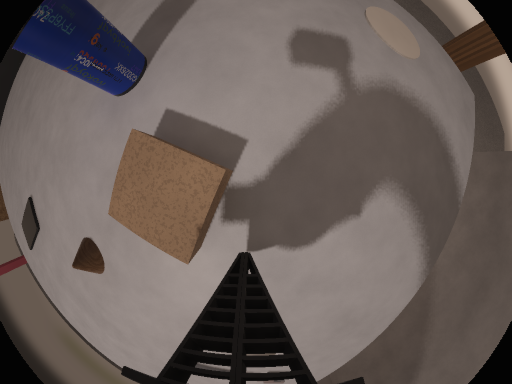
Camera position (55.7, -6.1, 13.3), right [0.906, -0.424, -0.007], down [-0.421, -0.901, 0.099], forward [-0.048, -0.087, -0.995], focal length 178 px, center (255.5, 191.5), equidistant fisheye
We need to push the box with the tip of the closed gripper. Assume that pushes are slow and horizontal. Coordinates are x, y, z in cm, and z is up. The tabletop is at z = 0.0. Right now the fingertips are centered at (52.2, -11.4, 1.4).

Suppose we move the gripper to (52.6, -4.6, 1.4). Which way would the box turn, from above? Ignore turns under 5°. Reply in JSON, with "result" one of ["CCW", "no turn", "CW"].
{"result": "CCW"}
